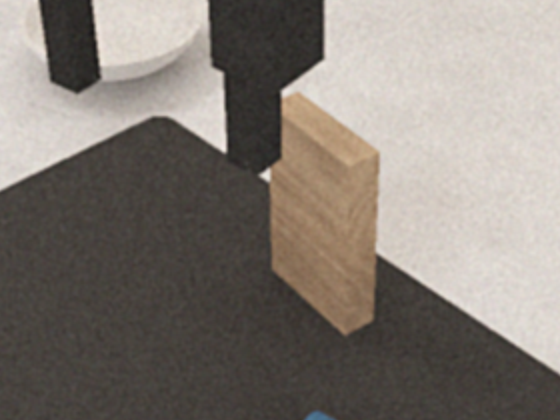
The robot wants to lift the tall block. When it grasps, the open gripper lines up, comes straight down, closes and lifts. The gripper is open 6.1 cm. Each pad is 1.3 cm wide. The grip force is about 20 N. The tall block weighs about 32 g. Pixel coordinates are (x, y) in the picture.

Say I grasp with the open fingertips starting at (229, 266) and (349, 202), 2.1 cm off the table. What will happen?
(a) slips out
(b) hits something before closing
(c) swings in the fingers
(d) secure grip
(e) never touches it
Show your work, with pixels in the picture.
Way in: clear.
The fingers overlap it by 5.9 cm from their tips.
Width at the pads: 1.3 cm
Once gripped, the pads press on it head-on.
Weight: about 32 g
Center of mass: (322, 214), 1.7 cm horizontally from the middle of where it's gripped
The pads can hold that.
Answer: d
